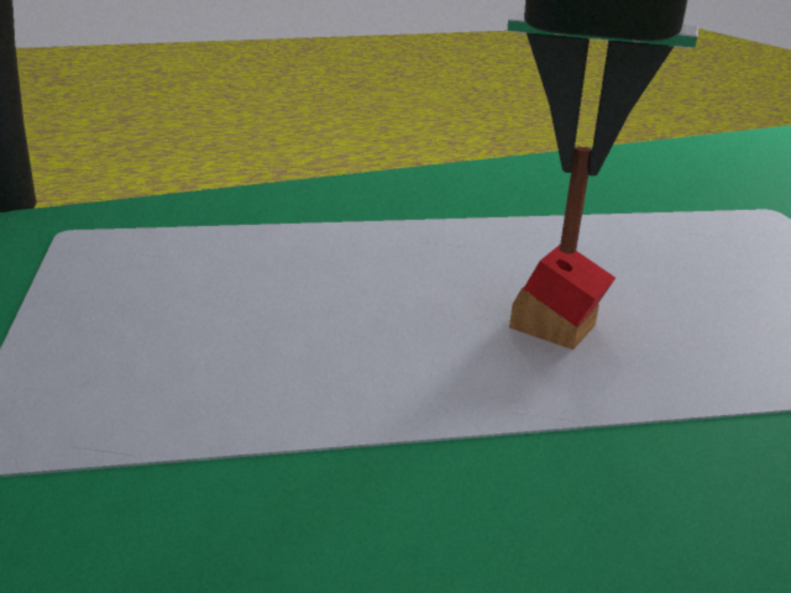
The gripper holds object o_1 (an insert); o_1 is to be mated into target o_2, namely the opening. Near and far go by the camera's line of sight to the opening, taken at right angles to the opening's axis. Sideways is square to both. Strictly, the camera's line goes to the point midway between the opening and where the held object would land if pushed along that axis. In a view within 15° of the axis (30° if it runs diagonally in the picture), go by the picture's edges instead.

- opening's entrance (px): (564, 265)
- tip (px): (567, 250)
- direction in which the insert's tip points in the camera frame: [-0.05, 0.89, 0.45]
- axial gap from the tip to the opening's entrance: 8.6 mm
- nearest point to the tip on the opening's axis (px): (571, 253)
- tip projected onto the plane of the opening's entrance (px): (560, 262)
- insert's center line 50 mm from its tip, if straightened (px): (612, 177)
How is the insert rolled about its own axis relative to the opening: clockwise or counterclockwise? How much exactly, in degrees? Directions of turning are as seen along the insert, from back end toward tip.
Can't tell exactly from this view: probably between 31 degrees clockwise and 3 degrees counterclockwise. A closer look or another angle would help.
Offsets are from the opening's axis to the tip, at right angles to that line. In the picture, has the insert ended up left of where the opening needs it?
Yes
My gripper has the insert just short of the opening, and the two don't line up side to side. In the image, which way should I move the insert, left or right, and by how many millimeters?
Right, 2.7 mm
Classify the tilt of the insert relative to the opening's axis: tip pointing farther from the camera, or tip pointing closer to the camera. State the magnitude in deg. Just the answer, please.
closer, 4 degrees
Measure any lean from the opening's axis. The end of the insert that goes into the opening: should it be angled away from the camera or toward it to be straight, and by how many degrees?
Away from the camera, 4°
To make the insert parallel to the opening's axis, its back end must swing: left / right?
right
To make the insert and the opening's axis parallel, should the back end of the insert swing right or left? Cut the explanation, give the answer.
right
